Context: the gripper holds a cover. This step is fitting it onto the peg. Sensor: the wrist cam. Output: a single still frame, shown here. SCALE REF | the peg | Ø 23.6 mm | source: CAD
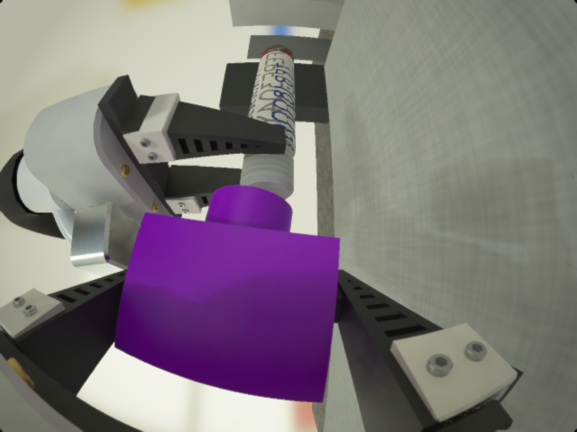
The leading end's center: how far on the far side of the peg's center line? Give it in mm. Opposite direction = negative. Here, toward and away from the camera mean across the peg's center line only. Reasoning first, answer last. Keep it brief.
Leading end at [251, 206], peg at [266, 193]
Gap along the axis ≈ 10.4 mm
Pushed straight on, it lands at [253, 183]
Its miss has a component of 9.8 px nearer to the camera
Scale that way ≈ 1.22 px/mm
Offset = 9.8 / 1.22 = 8.0 mm
Answer: -8.0
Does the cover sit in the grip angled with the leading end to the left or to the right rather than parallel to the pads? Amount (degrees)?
Right, 7°
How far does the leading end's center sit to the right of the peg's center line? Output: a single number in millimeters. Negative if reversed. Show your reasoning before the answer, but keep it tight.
Leading end at [251, 206], peg at [266, 193]
Gap along the axis ≈ 10.4 mm
Pushed straight on, it lands at [253, 183]
Its miss has a component of 13.2 px to the left
Scale that way ≈ 2.43 px/mm
Offset = 13.2 / 2.43 = 5.4 mm
Answer: -5.4
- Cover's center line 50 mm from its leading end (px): [227, 344]
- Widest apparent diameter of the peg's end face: 45 px
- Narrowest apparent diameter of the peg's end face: 22 px
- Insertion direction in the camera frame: [0.01, -0.92, 0.40]
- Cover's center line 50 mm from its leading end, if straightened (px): [245, 347]
